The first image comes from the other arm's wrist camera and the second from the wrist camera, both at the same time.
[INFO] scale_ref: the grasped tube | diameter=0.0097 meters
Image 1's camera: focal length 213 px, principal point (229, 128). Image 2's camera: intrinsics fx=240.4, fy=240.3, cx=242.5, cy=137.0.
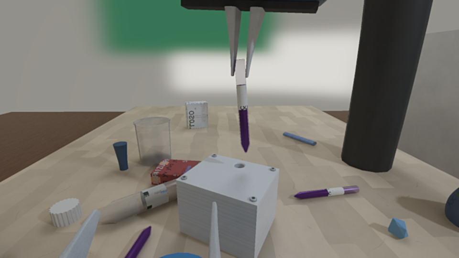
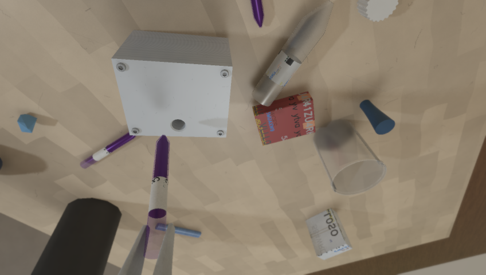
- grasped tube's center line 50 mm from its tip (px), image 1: (242, 104)
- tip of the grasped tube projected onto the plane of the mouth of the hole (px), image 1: (245, 168)
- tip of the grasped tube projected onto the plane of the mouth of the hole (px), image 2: (167, 121)
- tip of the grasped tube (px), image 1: (245, 152)
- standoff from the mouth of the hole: 19 mm
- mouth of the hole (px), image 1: (239, 165)
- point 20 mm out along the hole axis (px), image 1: (239, 148)
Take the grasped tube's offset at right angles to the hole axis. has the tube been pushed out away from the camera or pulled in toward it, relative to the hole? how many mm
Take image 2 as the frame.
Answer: pulled in toward the camera, 2 mm
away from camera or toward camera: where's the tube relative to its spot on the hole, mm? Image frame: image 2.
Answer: toward camera, 2 mm
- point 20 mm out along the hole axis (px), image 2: (175, 141)
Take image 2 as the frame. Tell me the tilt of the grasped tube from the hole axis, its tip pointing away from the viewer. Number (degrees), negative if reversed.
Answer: 2
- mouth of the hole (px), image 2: (178, 125)
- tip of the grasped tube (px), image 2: (163, 135)
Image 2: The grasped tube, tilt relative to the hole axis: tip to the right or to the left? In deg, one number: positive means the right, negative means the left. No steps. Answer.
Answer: -5
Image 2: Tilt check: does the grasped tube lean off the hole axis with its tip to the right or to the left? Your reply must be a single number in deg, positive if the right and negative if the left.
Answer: -5
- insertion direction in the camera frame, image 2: [-0.10, -0.65, 0.75]
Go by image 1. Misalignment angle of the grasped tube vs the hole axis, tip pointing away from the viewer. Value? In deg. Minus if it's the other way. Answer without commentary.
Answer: -1
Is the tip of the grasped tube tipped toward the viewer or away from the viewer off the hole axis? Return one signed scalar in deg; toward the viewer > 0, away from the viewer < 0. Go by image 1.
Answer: 1
